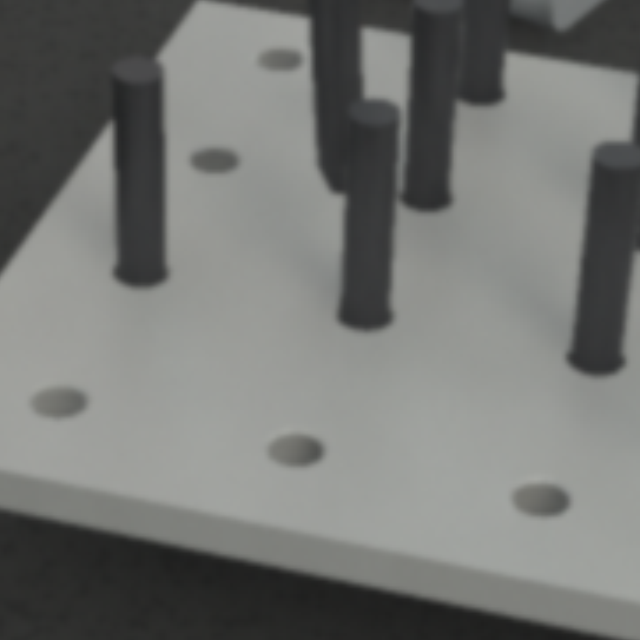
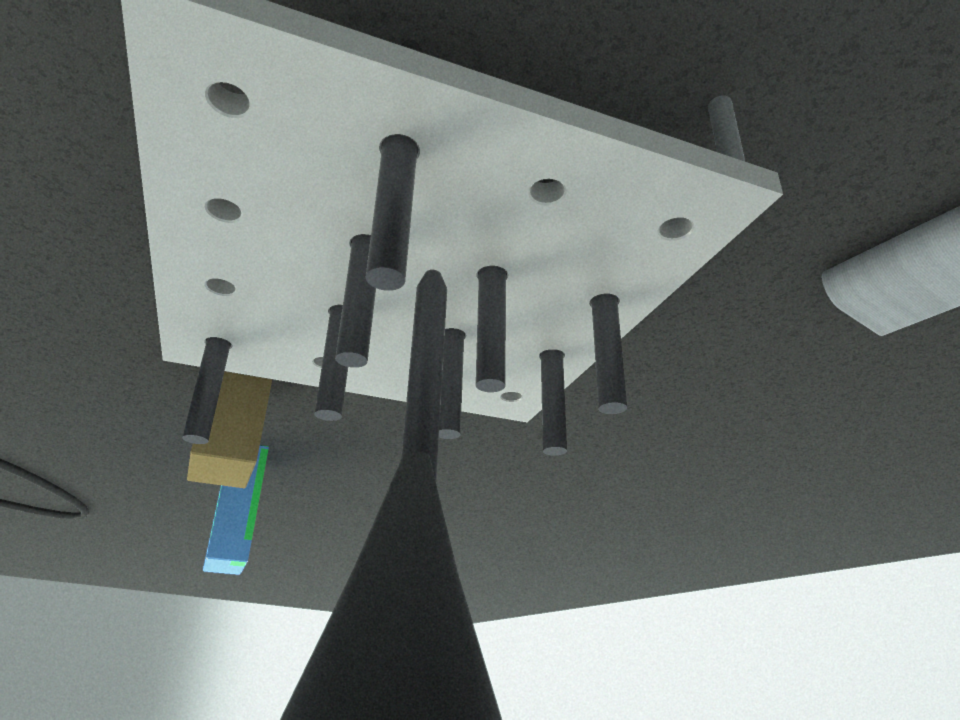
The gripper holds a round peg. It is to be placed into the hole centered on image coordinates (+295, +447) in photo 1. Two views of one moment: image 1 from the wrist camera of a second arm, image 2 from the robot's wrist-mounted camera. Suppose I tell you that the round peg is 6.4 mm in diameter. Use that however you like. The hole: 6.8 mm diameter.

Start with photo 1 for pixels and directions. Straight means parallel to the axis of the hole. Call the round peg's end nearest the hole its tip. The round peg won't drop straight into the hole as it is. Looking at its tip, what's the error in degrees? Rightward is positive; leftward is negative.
+4°

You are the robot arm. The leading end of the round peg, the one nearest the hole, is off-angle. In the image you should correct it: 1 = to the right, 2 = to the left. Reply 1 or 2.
2

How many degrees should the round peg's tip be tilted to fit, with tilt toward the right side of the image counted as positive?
-4°

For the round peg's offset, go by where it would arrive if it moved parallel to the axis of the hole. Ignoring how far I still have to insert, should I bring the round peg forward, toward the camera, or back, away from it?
I should bring it forward.

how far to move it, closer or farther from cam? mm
closer, 43.8 mm

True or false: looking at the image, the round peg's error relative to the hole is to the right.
True

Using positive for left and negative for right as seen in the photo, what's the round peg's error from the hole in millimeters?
-4.6 mm

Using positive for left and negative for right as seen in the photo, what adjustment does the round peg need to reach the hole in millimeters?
+4.6 mm
